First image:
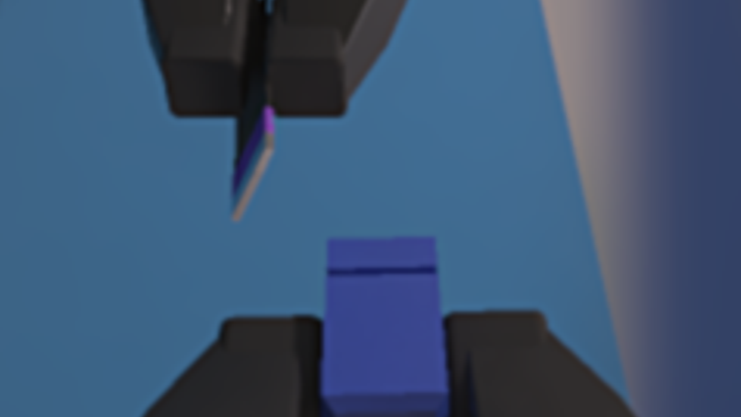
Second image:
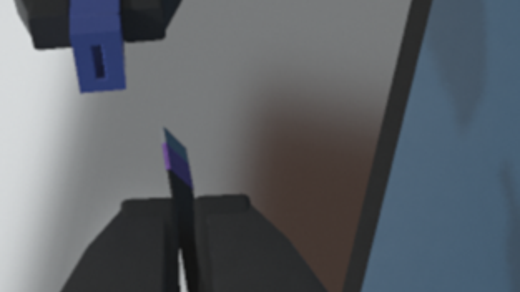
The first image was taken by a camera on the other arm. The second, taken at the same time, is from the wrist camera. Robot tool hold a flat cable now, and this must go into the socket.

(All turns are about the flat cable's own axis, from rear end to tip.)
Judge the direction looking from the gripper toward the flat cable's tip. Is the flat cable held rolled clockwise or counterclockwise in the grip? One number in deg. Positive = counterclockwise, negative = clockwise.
26

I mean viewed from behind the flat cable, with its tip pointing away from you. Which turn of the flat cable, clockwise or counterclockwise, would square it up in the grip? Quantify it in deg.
clockwise, 26°
